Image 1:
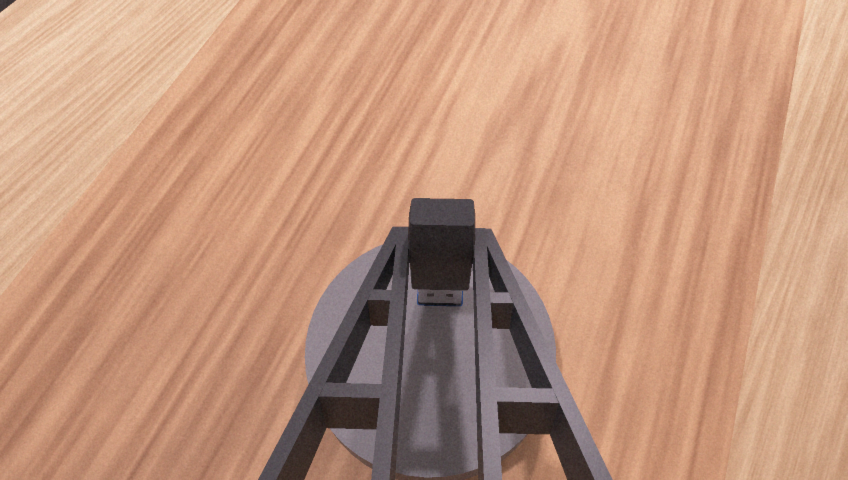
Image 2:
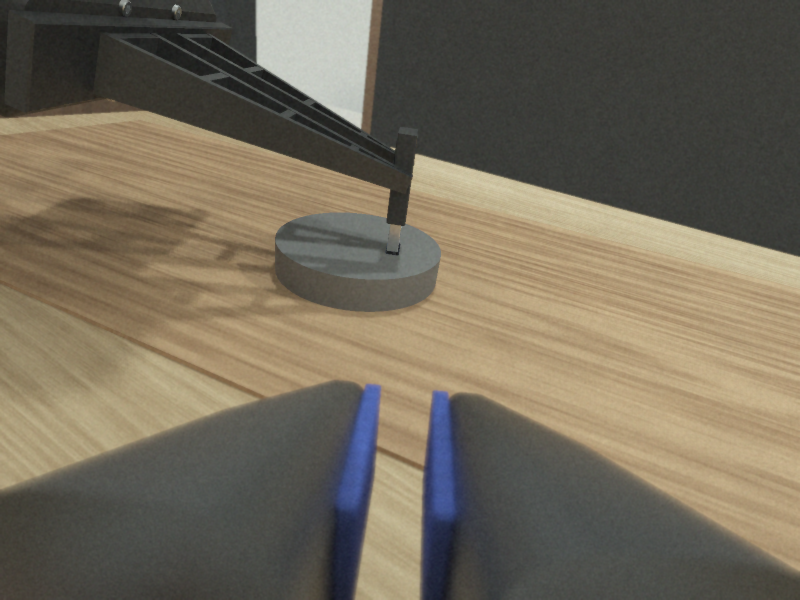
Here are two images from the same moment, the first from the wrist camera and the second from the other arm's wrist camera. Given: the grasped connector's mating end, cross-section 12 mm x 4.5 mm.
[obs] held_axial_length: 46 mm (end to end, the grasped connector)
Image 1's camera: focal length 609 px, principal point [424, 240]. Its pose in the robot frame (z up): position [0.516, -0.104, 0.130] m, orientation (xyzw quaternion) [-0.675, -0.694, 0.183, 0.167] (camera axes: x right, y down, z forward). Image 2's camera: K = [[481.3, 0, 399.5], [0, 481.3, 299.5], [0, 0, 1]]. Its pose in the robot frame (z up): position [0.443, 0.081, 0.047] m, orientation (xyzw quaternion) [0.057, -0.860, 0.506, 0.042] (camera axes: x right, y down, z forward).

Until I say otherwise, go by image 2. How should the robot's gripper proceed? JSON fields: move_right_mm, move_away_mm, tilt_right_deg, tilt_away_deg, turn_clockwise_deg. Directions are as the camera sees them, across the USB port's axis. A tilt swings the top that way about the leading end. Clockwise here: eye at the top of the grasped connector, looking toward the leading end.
{"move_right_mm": 0.1, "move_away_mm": 0.0, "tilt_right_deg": 0, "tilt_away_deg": 0, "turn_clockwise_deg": 0}
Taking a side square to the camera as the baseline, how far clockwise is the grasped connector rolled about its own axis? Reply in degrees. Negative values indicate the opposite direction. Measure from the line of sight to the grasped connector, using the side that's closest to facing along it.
1
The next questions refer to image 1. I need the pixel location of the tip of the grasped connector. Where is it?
[439, 295]
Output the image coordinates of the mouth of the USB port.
[439, 297]
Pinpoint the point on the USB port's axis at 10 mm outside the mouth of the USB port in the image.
[440, 282]
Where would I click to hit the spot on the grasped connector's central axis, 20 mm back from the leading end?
[440, 264]
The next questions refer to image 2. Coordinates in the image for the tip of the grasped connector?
[393, 246]
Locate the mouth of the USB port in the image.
[393, 248]
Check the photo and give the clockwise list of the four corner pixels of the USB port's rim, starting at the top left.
[388, 241], [399, 243], [398, 255], [385, 253]
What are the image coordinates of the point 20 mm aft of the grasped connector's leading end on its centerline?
[399, 199]
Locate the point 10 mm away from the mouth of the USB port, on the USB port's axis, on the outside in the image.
[396, 225]
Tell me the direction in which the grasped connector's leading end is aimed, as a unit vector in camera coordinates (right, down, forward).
[-0.13, 0.86, 0.49]
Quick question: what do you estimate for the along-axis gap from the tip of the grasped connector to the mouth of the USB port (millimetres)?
1.0 mm
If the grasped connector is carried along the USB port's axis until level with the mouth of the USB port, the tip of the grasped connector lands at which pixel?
[392, 248]
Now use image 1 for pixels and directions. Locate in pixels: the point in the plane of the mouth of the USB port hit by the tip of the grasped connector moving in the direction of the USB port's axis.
[439, 297]
